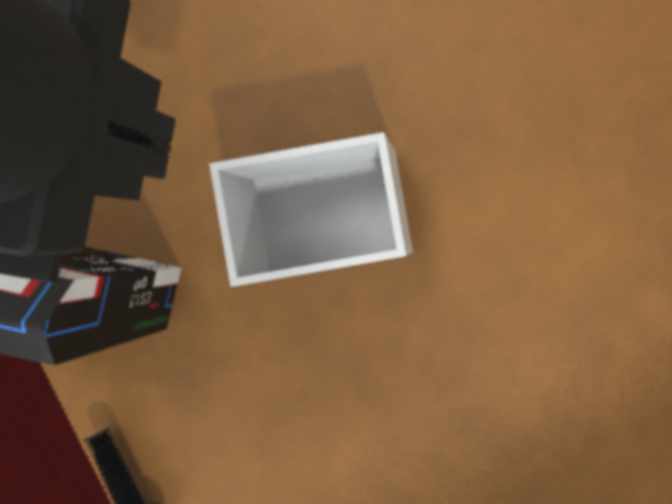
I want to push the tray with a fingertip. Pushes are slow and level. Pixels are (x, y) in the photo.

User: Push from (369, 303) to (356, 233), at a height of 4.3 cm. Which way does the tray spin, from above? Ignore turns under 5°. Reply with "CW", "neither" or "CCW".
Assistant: CCW
